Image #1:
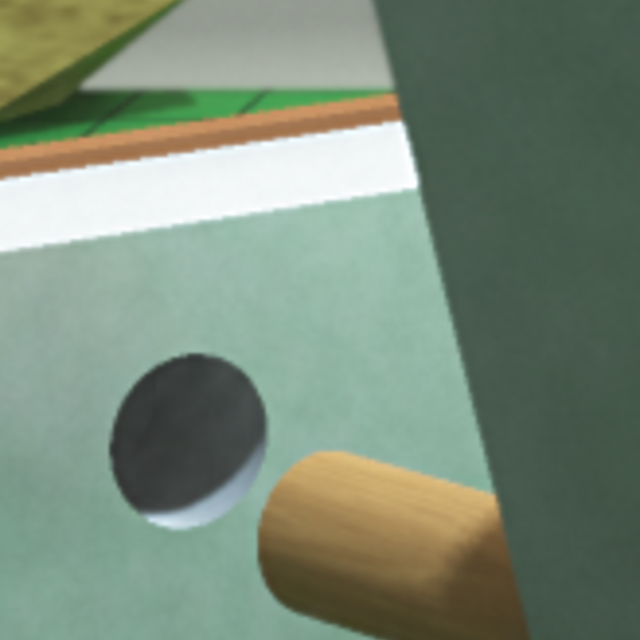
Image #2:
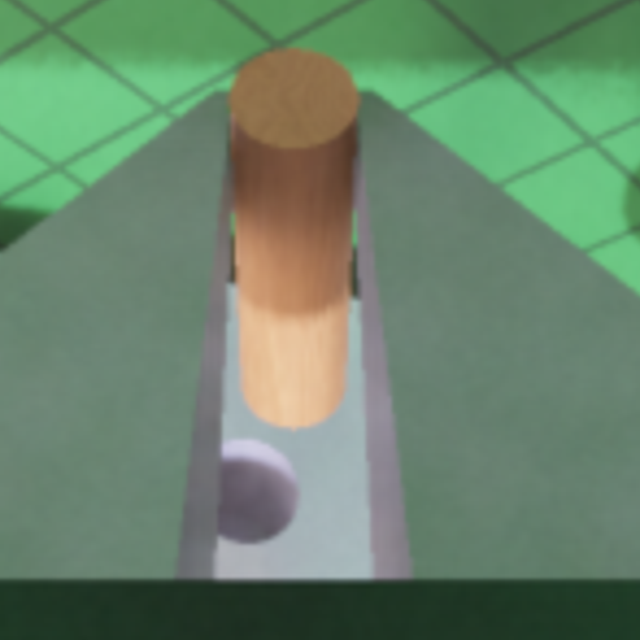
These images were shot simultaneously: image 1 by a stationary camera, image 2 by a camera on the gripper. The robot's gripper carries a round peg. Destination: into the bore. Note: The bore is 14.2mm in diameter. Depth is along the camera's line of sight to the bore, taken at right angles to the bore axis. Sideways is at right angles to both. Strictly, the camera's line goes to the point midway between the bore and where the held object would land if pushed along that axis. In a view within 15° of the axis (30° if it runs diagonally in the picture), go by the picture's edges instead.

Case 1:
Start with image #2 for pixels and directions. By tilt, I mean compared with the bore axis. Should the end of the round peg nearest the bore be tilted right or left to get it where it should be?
left

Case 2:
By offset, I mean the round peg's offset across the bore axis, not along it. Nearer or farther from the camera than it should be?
farther

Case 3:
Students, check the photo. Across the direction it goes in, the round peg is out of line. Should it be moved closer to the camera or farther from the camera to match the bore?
Closer

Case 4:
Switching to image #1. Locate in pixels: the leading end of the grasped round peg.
(323, 533)

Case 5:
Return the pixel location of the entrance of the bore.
(189, 440)

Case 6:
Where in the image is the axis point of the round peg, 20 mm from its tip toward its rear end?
(493, 585)

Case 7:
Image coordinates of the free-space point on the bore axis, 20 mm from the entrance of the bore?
(307, 494)

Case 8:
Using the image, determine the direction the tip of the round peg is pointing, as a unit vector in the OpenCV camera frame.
[-0.64, -0.13, 0.76]

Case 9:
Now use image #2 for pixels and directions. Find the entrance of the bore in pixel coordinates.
(245, 490)

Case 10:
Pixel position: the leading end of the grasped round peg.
(293, 379)

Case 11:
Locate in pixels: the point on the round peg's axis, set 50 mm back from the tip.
(293, 109)

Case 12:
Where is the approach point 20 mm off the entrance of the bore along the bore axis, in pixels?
(269, 413)

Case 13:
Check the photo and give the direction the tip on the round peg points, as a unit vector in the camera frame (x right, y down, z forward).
[0.00, 0.73, 0.68]

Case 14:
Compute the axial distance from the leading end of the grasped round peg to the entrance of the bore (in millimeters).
26.1 mm

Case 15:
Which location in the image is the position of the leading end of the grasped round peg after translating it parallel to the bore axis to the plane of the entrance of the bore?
(261, 482)

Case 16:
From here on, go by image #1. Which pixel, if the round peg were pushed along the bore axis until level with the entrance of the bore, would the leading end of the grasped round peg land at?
(168, 461)

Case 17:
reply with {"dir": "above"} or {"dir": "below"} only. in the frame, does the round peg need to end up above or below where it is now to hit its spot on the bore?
{"dir": "above"}

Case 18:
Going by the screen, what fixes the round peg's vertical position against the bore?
Bring it higher

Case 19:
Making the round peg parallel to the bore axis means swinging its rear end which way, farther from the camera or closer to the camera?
closer

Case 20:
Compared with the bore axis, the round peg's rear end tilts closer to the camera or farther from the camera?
farther

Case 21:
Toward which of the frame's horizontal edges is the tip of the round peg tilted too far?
Toward the bottom edge
